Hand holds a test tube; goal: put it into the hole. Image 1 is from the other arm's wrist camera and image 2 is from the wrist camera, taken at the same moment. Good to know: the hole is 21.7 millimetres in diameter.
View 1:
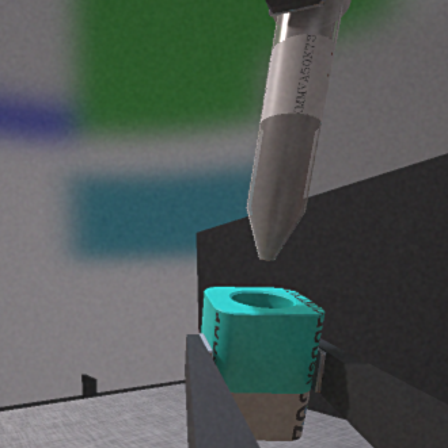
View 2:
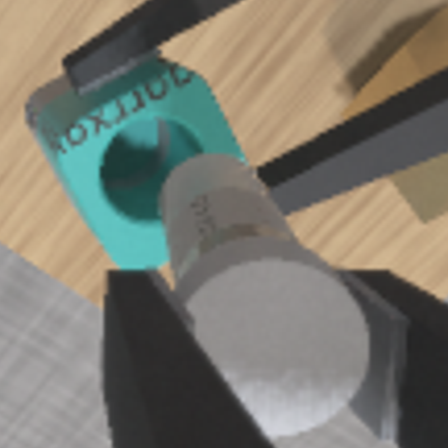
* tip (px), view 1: [266, 260]
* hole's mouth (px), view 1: [262, 298]
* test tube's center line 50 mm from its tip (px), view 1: [294, 100]
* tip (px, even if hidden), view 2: [204, 182]
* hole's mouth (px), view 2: [154, 170]
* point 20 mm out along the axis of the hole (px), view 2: [181, 194]
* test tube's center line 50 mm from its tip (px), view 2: [233, 259]
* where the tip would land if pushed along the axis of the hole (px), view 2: [182, 166]
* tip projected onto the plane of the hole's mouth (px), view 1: [261, 302]
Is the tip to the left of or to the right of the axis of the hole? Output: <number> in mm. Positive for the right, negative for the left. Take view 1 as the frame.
-0.2
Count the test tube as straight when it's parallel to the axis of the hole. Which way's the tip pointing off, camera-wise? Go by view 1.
Toward the camera.
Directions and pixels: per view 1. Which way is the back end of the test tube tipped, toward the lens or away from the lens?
Away from the lens
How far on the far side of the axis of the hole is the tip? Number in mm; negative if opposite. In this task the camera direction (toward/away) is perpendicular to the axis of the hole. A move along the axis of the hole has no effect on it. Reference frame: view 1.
-5.7
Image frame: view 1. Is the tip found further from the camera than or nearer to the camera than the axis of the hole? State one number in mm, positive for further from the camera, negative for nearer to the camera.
-5.7
